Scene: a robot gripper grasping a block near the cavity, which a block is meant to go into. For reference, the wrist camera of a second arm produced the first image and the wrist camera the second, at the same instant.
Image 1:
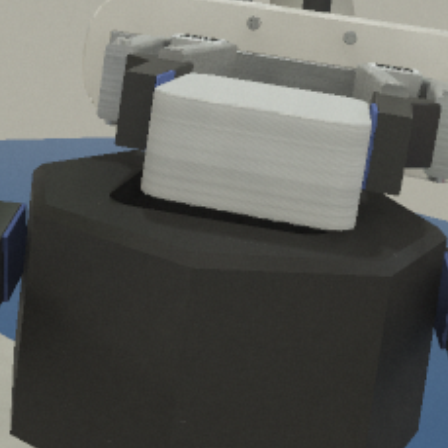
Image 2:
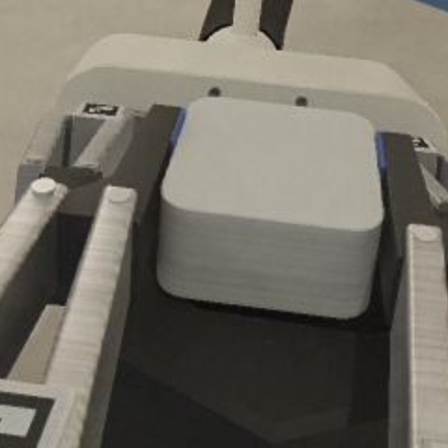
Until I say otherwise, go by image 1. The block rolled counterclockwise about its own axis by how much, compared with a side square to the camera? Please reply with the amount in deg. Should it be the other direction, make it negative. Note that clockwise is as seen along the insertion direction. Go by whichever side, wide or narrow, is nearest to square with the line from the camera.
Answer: -5
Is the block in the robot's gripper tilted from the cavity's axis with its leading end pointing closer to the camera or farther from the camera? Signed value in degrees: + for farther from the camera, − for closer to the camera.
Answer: 1
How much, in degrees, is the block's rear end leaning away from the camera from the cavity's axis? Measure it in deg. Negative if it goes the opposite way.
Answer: -1
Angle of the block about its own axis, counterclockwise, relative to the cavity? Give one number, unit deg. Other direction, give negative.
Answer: 0
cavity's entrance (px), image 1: (229, 194)
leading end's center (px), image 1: (254, 189)
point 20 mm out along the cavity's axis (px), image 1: (240, 111)
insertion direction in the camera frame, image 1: [-0.12, 0.99, 0.09]
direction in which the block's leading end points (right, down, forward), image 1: [-0.14, 0.98, 0.11]
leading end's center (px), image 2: (267, 235)
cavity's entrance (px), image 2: (290, 243)
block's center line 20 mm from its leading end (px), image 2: (275, 164)
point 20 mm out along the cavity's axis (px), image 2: (301, 174)
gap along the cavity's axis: 2 mm
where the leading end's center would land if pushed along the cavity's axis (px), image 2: (267, 242)
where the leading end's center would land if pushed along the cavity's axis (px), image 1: (253, 197)
